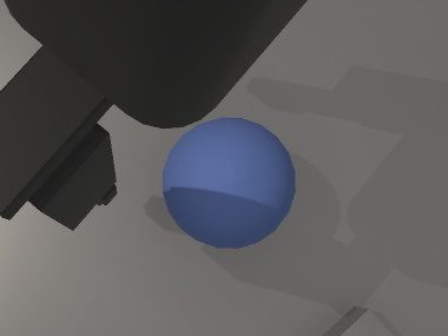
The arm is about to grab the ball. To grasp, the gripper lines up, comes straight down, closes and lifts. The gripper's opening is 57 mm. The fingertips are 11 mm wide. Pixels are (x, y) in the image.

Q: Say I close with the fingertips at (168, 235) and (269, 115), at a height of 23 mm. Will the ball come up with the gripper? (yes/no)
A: yes
